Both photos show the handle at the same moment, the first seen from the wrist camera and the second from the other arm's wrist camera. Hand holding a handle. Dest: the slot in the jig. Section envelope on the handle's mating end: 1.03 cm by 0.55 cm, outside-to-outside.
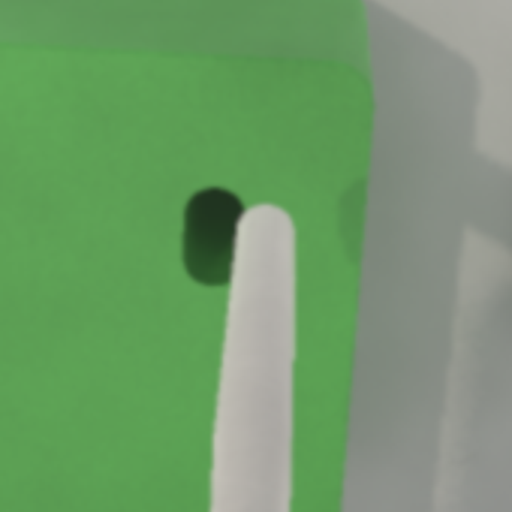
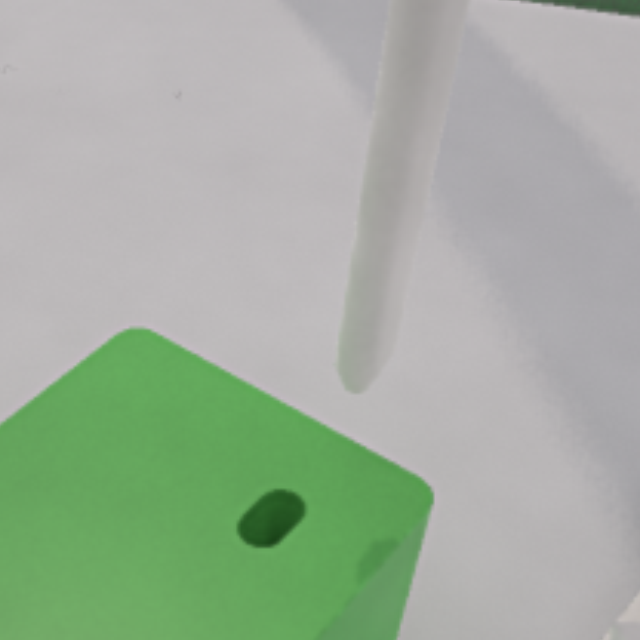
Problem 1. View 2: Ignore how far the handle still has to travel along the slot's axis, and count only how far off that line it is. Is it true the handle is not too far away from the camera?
No

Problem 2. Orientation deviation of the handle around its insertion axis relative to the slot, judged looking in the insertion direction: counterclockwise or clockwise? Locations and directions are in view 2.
counterclockwise

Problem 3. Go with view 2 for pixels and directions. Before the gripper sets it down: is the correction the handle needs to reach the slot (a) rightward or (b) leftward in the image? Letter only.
b

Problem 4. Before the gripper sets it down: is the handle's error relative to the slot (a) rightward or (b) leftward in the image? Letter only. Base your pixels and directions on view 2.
a

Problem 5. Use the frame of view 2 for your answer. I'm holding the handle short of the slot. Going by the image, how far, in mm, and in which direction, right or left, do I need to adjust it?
9.9 mm, left
